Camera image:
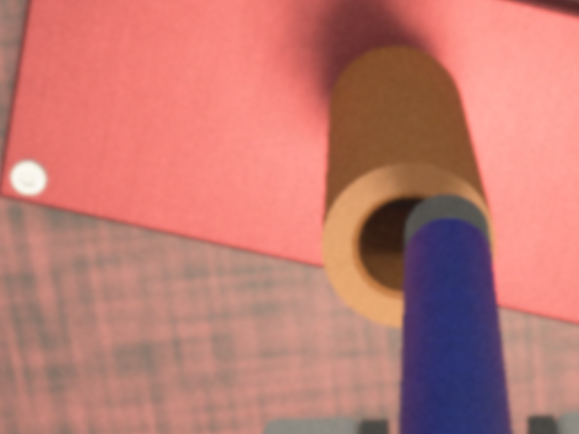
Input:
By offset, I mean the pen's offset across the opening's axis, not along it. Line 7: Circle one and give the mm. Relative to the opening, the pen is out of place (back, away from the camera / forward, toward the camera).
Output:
Forward, toward the camera, 7 mm
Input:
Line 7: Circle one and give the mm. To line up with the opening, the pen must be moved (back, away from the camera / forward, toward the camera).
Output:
Back, away from the camera, 7 mm
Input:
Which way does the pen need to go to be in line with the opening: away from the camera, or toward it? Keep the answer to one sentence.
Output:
It needs to go away from the camera.
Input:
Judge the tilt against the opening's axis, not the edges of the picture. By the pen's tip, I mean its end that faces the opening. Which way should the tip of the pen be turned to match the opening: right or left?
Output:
Left
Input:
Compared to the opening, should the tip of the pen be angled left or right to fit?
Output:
Left.
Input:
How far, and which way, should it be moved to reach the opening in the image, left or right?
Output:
5 mm left
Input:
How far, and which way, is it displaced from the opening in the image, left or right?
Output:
5 mm right
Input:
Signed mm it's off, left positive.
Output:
-5 mm
